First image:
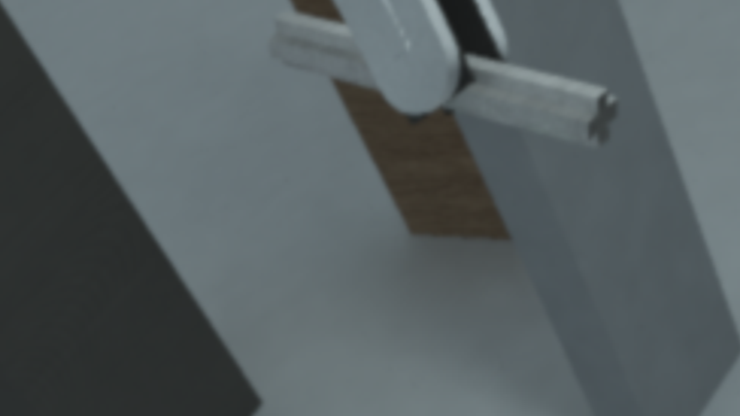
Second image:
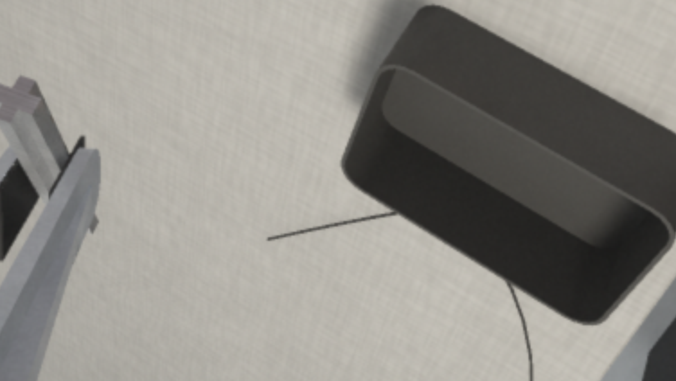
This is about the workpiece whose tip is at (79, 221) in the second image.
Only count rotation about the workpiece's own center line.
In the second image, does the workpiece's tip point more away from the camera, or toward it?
away
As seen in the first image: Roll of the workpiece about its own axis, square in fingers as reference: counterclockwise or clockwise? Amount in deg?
counterclockwise, 17 degrees
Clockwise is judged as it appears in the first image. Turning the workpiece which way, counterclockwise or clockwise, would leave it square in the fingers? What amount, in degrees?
clockwise, 17 degrees
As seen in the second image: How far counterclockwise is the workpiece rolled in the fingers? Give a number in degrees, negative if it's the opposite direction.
-17
